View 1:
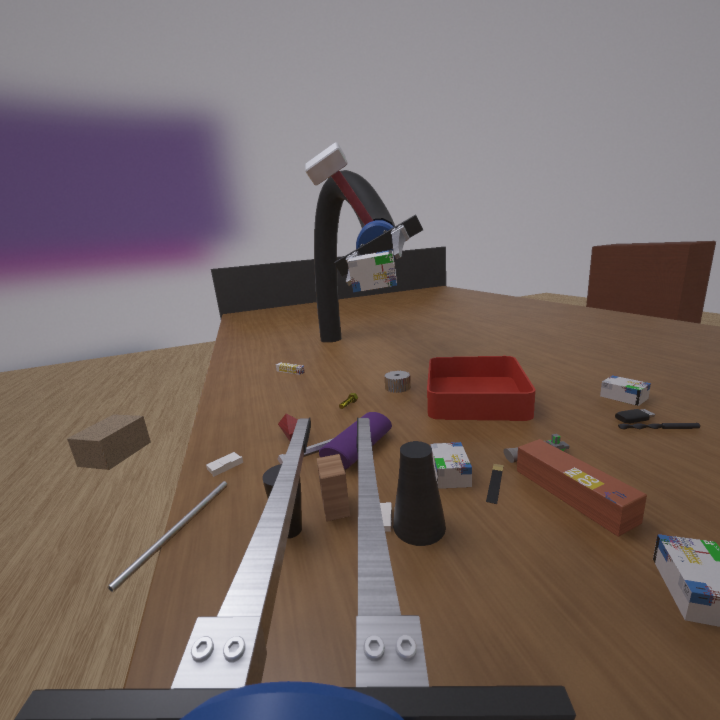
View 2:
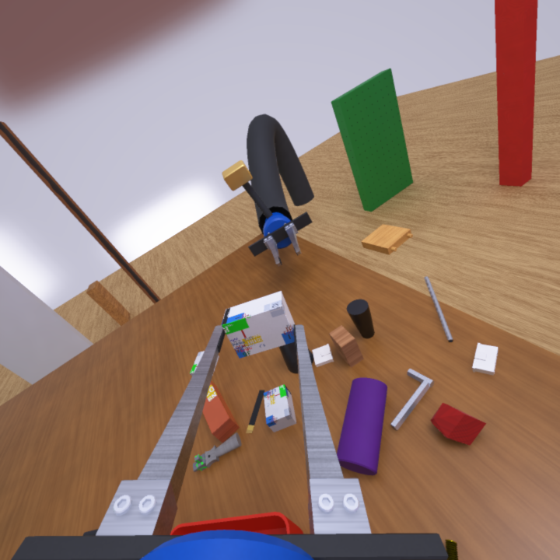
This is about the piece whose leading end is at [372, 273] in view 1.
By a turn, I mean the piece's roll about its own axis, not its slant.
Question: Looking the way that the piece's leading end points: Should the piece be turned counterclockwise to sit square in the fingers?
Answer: no
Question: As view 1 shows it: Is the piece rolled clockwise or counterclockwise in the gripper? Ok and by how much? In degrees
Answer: clockwise, 20°
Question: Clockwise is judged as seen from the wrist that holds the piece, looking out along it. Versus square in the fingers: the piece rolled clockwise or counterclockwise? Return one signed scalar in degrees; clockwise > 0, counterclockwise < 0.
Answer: -20
